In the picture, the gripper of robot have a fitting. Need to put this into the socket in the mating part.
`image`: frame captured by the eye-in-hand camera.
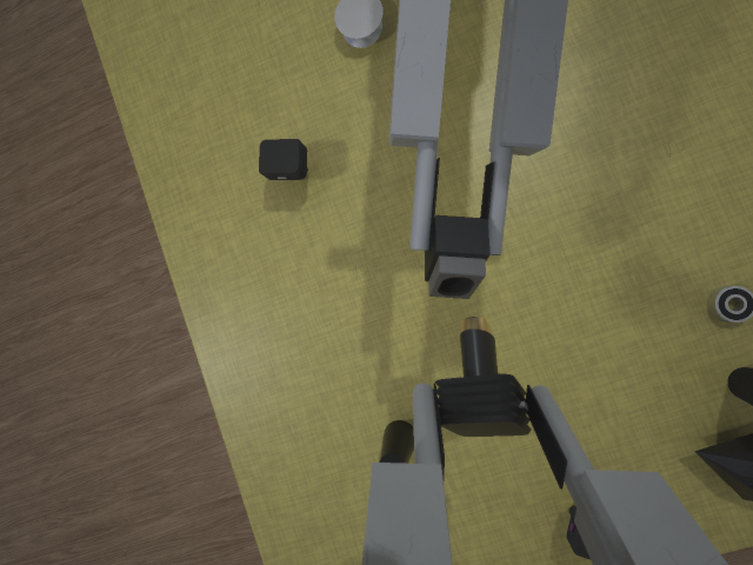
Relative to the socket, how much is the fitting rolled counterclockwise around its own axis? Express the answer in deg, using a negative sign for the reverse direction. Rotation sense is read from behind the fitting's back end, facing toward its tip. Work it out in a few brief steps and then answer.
Across its tip, its midline runs from (464, 325) to (487, 322)
Matched to the socket, that would run from (464, 323) to (487, 324)
So it's rolled about 30° counterclockwise
Answer: +30
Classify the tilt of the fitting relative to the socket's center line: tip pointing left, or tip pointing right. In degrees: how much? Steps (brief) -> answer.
Tip at (476, 324)
30 mm back along its center line: (483, 404)
If it were straight, that would be at (480, 406)
The difference has a component of 3.2 px right
At about 2.97 px/mm, that's 3.2 / 2.97 = 1.1 mm
Its back end leans asin(1.1 / 30) = 2° that way, so its tip points left
Answer: left, 2 degrees
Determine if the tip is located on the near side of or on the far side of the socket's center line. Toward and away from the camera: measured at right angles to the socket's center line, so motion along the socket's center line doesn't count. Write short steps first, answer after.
Tip at (476, 324), socket at (455, 287)
Gap along the axis ≈ 12.8 mm
Pushed straight in, it lands at (474, 293)
Its miss has a component of 6.6 px to the far side
Scale that way ≈ 0.99 px/mm
Offset = 6.6 / 0.99 = 6.7 mm
Answer: far side
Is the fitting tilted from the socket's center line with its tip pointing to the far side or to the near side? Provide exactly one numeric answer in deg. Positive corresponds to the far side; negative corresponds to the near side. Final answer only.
+5
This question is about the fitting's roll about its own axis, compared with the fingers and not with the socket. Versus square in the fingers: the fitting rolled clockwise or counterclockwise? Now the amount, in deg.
counterclockwise, 24 degrees
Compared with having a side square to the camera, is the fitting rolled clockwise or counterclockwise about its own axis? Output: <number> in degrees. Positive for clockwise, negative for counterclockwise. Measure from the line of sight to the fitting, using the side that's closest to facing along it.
-13
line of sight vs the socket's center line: 67 degrees
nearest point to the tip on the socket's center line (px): (456, 319)
